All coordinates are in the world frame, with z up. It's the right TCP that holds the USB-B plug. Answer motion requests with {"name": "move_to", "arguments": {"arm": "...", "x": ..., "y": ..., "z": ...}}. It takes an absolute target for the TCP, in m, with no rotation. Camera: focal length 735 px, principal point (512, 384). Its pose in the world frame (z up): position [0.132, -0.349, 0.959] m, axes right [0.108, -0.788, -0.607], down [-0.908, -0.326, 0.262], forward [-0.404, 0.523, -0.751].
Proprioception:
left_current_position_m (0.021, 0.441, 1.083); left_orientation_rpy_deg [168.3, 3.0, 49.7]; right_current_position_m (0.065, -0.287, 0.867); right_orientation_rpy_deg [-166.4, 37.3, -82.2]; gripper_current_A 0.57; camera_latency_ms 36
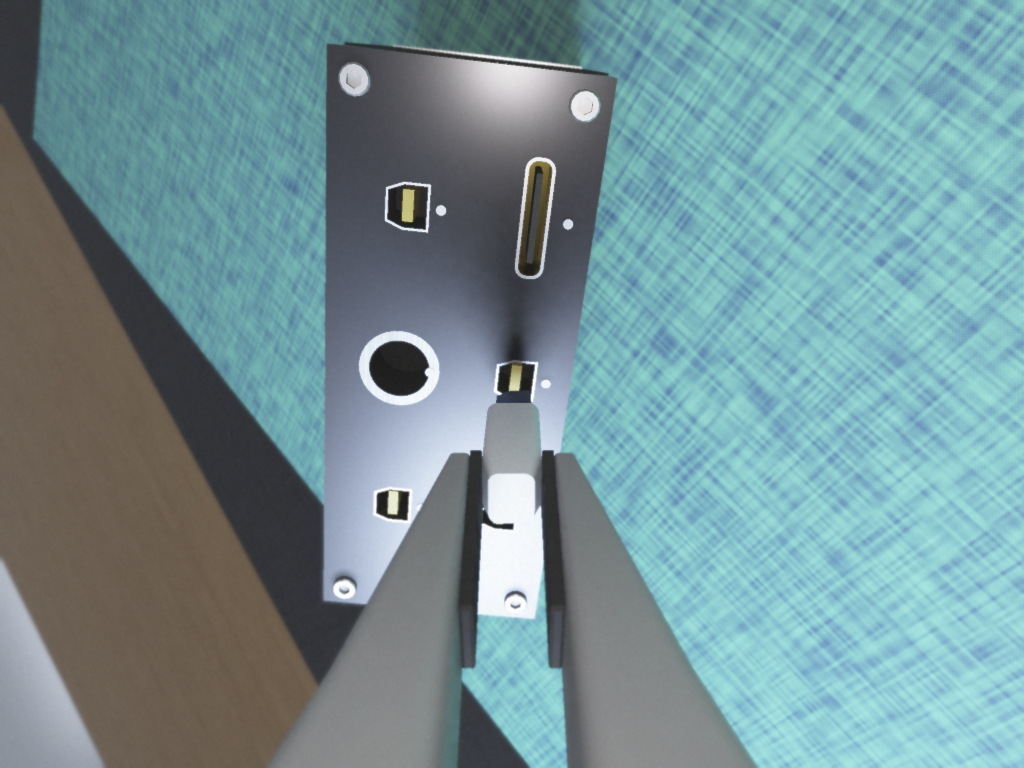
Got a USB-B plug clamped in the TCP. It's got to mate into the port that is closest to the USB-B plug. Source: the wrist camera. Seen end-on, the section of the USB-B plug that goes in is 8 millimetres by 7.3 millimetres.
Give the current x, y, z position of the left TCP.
(0.021, 0.441, 1.083)
